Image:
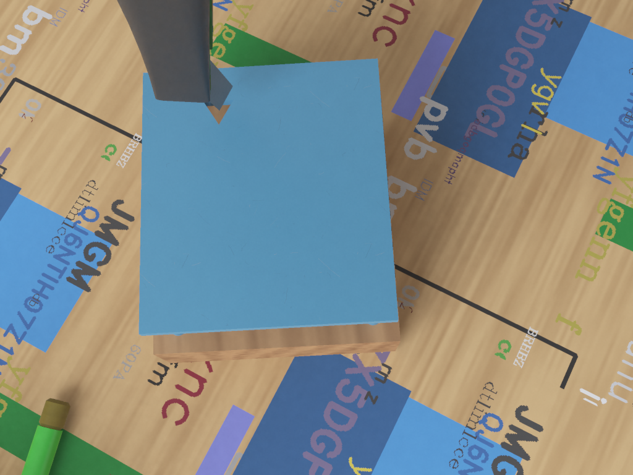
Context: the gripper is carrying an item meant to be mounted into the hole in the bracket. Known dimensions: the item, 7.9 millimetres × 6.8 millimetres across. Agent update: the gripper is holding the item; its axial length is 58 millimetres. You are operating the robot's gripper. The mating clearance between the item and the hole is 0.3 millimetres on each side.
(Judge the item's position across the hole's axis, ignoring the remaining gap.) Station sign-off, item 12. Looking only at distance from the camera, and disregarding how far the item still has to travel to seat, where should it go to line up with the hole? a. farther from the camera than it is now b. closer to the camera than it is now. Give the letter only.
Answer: a
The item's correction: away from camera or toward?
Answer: Away from the camera.
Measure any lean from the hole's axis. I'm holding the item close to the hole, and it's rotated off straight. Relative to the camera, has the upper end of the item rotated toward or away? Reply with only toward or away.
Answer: toward
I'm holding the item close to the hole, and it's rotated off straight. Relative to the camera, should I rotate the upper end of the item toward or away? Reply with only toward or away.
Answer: away
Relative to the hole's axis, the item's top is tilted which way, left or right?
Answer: left
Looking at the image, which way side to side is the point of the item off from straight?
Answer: Right
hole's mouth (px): (218, 108)
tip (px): (219, 94)
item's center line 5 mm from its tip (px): (215, 90)
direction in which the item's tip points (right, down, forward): [0.10, 0.05, 0.99]
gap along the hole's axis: 9.6 mm
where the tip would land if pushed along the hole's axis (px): (224, 109)
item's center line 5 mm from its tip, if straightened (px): (216, 86)
